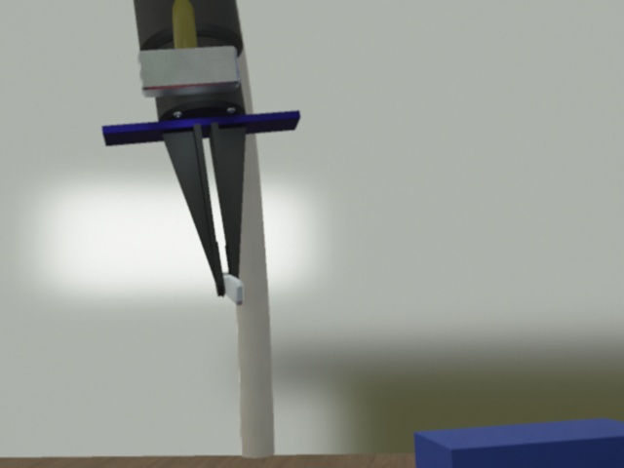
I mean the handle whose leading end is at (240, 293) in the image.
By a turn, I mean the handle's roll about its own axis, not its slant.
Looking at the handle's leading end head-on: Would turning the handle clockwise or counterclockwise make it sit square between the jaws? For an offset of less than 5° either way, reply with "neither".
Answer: counterclockwise
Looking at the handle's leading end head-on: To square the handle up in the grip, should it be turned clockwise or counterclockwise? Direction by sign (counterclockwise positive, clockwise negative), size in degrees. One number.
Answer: 7
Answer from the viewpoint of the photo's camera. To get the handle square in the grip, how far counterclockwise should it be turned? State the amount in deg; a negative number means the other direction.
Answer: 7
